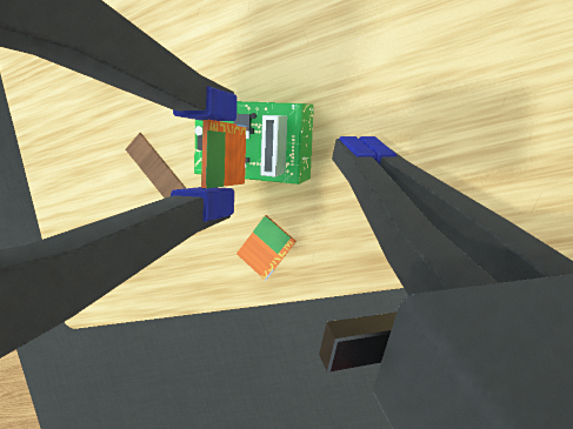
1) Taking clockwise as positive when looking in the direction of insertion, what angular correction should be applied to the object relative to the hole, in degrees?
3°
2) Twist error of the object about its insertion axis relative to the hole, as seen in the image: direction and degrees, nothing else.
counterclockwise 3°
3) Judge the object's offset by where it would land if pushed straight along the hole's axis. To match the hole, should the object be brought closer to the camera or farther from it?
Farther
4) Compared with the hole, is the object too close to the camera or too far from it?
Too close
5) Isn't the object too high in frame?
No
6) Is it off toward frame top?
No
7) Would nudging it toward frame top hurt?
No
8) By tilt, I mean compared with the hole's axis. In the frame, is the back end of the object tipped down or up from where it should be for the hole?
up
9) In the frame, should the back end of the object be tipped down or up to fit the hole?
down
